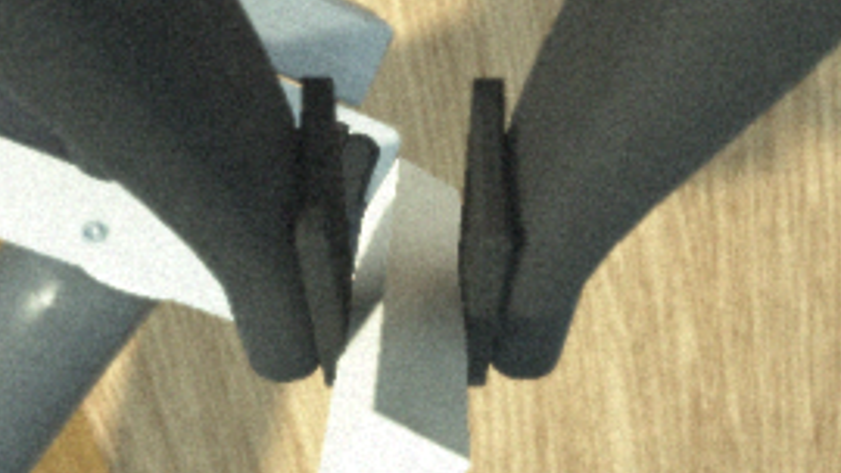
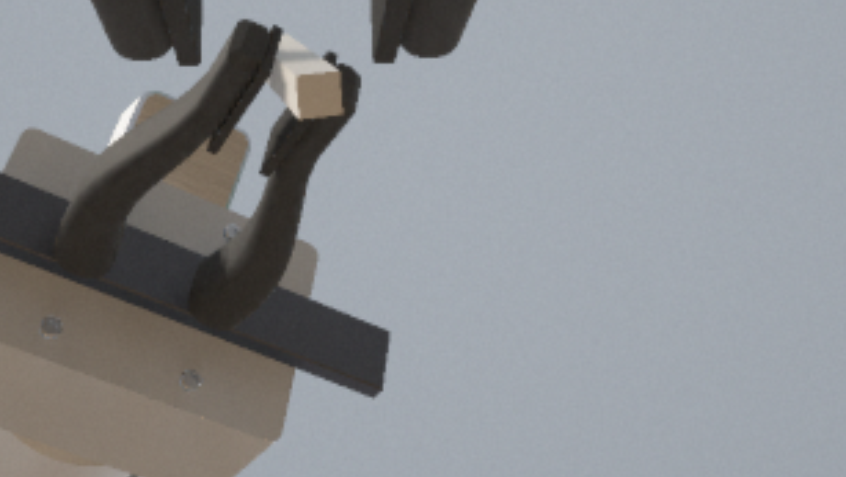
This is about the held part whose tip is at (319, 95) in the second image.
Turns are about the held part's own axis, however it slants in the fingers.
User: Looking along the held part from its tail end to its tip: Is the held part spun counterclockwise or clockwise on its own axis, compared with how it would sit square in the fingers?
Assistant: clockwise
